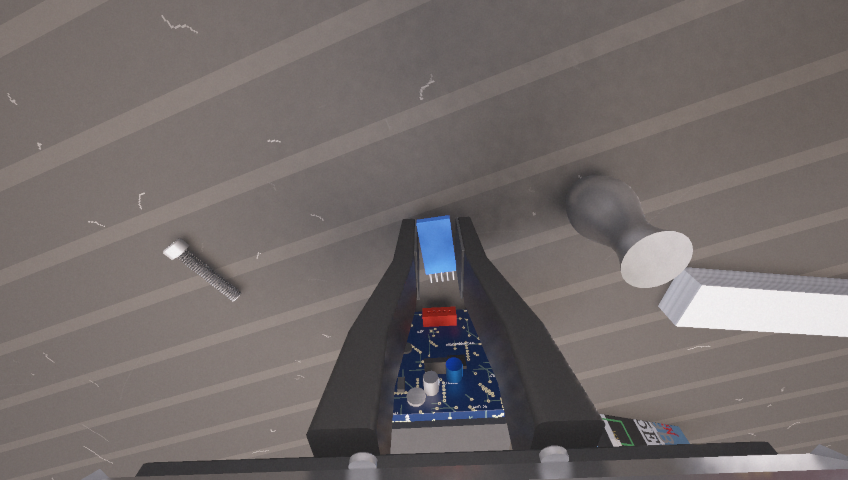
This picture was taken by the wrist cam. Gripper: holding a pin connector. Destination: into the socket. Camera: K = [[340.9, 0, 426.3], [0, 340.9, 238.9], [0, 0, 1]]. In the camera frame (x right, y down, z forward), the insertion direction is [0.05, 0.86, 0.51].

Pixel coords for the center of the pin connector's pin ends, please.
[442, 280]

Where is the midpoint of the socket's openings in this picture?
[439, 311]

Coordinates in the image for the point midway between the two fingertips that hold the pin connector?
[436, 240]

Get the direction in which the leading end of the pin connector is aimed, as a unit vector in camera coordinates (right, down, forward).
[0.15, 0.85, 0.51]

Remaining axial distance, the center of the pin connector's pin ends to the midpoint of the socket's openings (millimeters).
20.9 mm

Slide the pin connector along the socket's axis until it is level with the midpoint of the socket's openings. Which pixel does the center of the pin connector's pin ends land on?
[443, 314]

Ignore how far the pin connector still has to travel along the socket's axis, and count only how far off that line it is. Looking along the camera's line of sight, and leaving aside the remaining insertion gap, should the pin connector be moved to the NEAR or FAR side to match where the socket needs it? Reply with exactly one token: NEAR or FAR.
FAR

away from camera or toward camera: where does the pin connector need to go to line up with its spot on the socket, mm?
away from camera, 2.4 mm

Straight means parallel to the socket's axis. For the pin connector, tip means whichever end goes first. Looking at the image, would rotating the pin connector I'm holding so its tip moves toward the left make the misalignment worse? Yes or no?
No

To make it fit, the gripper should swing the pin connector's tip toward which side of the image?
Left

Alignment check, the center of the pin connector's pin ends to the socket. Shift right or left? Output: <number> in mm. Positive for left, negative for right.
2.3

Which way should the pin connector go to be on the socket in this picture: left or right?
left
